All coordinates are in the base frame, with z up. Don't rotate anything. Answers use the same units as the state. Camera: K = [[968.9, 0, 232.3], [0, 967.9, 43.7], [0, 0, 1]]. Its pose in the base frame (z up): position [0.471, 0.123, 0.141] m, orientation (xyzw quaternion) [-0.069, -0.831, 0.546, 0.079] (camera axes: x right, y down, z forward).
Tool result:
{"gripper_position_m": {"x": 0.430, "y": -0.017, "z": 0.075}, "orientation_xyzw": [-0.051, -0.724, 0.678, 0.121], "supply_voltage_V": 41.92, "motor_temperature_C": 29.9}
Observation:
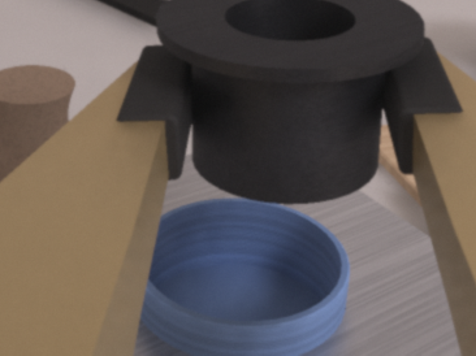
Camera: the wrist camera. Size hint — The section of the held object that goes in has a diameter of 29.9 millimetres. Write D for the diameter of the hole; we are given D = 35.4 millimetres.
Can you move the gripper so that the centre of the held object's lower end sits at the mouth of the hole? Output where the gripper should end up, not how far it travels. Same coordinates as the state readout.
{"x": 0.434, "y": -0.024, "z": 0.051}
